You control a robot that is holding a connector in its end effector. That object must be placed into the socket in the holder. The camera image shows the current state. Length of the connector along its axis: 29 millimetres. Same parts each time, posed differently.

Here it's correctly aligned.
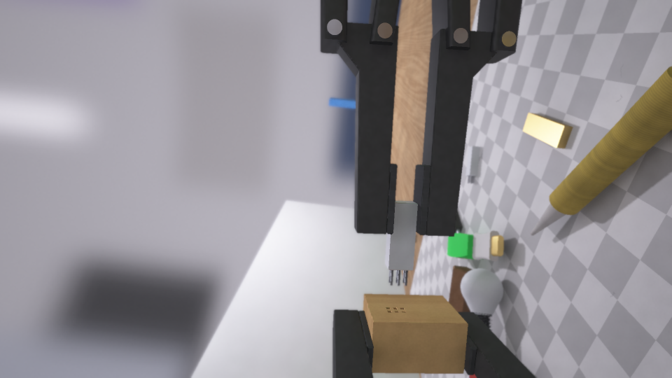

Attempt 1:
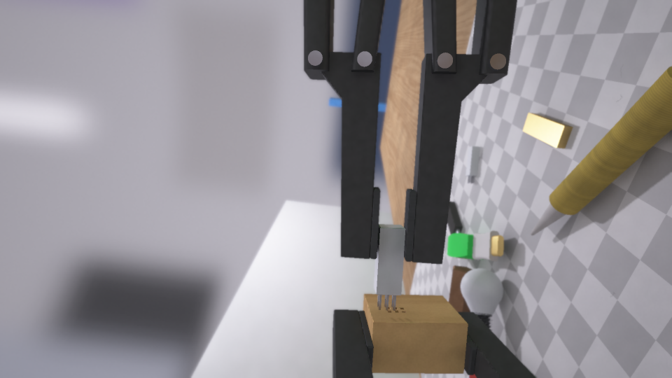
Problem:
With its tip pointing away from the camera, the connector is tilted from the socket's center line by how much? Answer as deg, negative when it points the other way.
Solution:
0

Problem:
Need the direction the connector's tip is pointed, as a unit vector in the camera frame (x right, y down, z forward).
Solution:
[-0.05, 0.99, 0.10]

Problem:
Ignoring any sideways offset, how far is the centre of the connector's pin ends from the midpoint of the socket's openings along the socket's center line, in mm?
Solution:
1 mm

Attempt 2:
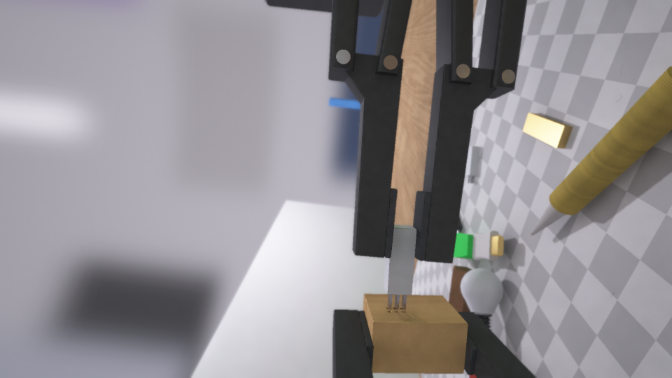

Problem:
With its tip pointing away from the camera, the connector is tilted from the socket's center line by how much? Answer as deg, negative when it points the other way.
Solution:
0

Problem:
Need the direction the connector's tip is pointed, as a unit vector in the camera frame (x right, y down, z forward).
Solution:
[-0.05, 0.99, 0.10]

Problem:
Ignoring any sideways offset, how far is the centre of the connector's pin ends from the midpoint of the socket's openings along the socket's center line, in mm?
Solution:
1 mm

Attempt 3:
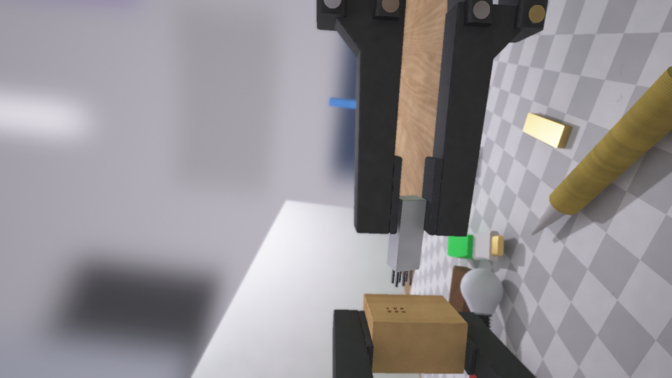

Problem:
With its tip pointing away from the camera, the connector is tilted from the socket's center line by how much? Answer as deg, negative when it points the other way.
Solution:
6

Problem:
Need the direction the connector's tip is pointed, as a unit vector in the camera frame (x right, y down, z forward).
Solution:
[-0.05, 0.98, 0.21]

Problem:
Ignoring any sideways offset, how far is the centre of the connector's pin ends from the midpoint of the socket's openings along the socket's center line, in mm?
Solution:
12 mm
